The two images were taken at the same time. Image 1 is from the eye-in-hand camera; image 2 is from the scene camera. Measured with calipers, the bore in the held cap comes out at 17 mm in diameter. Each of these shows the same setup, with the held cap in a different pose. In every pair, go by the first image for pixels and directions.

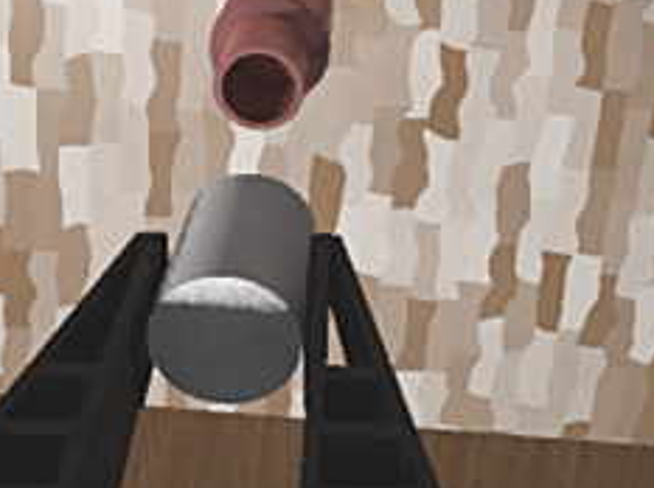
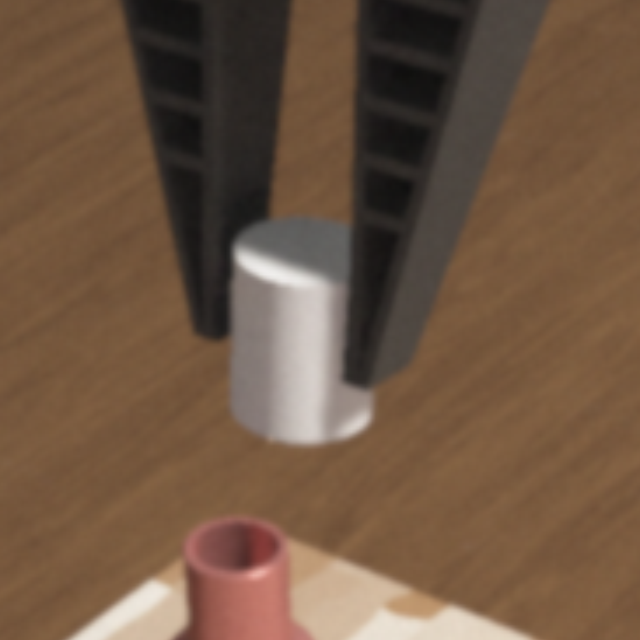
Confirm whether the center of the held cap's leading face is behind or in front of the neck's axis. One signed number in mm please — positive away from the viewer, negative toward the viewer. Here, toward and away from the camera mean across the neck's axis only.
19.1
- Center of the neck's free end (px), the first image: (258, 88)
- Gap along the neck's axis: 14.3 mm

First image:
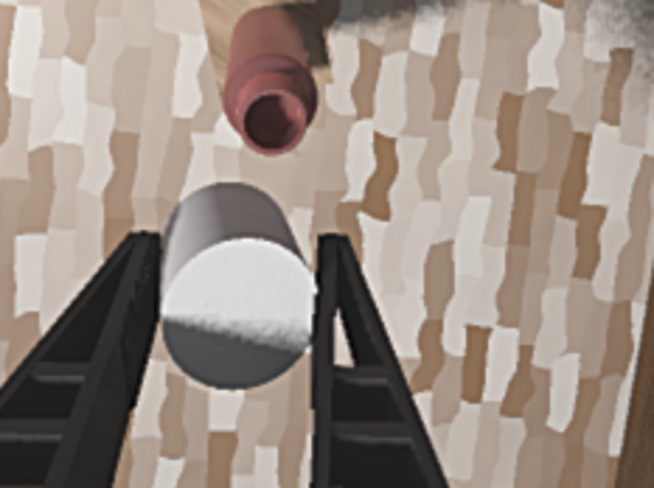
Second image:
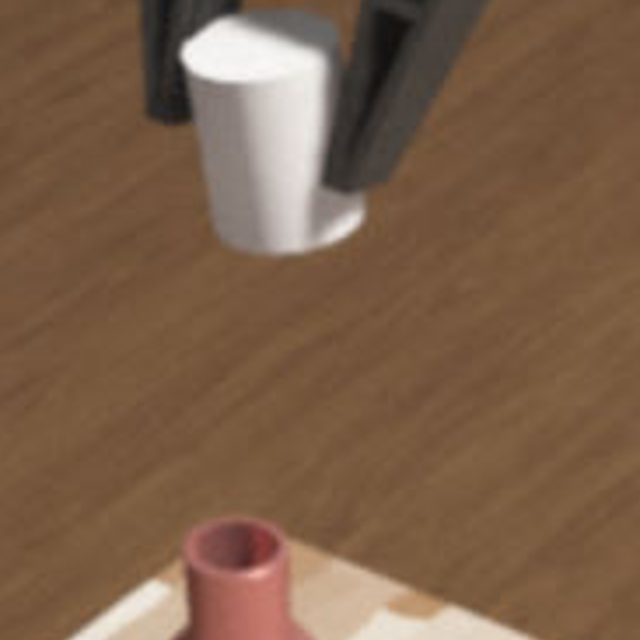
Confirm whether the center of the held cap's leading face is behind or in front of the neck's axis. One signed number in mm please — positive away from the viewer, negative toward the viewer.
5.2
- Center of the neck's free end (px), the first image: (272, 122)
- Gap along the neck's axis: 58.0 mm

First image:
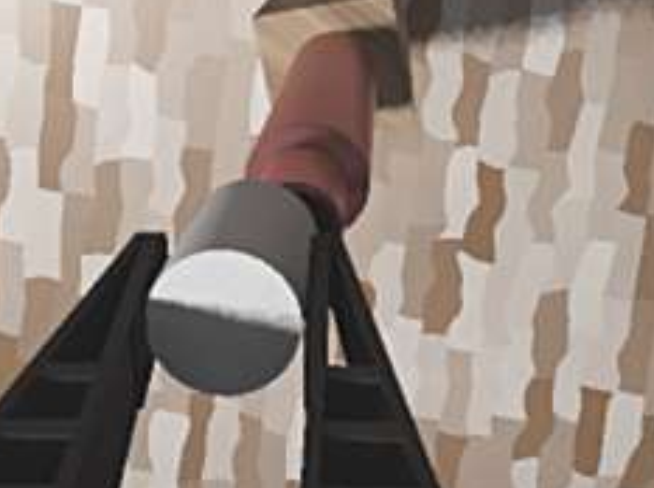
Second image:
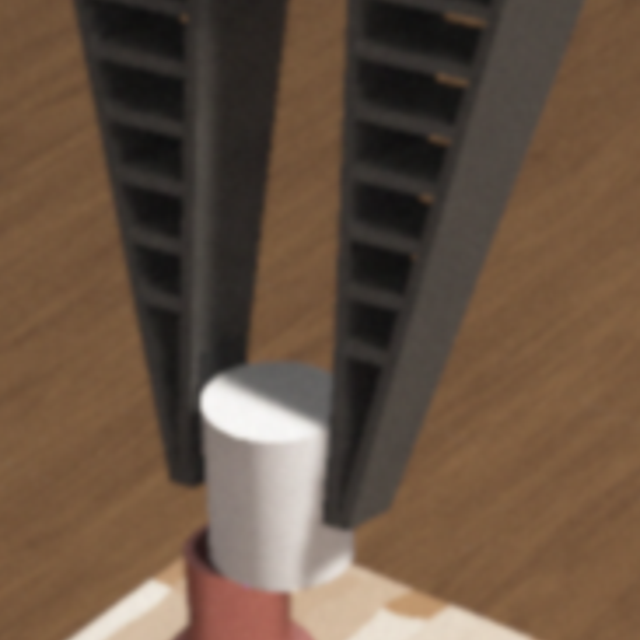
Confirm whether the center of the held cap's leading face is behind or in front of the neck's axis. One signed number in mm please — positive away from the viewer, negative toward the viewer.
4.0
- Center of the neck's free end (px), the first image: (295, 228)
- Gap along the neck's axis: 0.2 mm

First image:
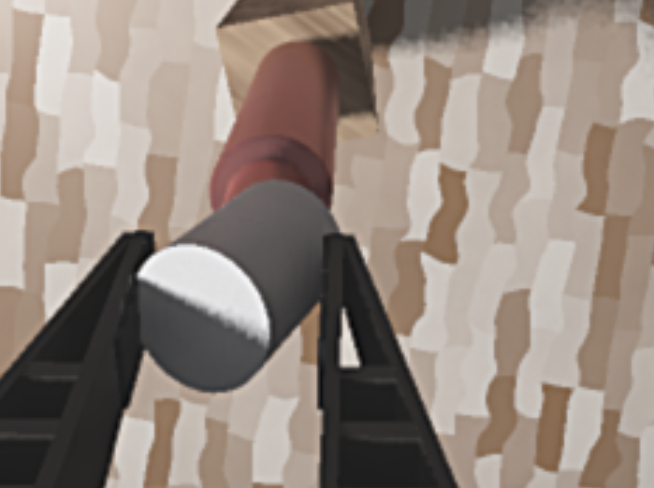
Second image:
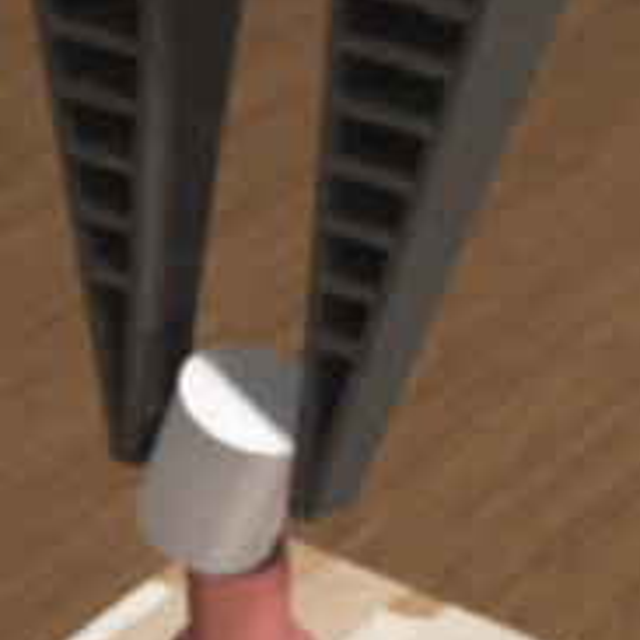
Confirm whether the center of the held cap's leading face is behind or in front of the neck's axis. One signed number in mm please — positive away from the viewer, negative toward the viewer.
-2.3
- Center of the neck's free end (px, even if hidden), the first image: (260, 240)
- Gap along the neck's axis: 4.0 mm
